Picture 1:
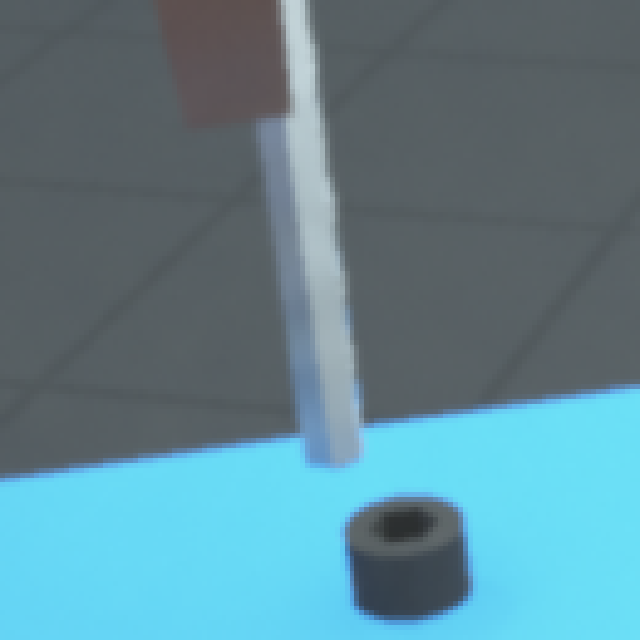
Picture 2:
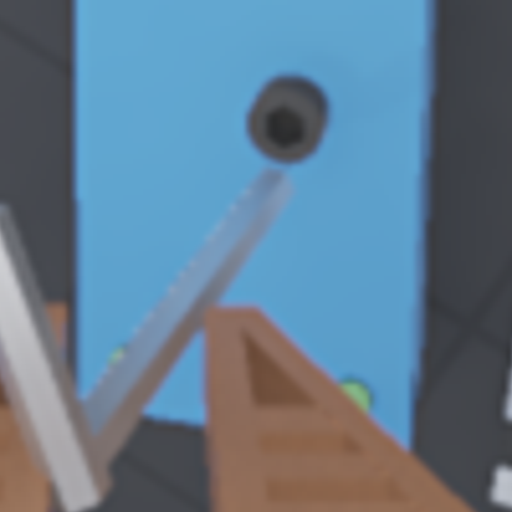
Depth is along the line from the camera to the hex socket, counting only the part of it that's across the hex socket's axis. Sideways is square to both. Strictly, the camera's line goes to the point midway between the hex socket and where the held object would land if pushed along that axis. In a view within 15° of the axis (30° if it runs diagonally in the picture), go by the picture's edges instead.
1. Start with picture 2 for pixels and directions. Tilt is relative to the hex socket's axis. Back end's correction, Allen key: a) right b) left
a
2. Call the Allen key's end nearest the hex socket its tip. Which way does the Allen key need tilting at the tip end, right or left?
Left
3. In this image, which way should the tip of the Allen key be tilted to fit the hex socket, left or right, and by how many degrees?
Left, 5 degrees
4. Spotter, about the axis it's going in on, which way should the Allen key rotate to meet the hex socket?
Clockwise
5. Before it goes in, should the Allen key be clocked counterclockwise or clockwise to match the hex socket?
clockwise
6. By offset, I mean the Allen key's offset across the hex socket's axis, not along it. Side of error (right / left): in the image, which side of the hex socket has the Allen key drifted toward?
Right
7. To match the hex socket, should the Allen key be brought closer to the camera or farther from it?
Closer
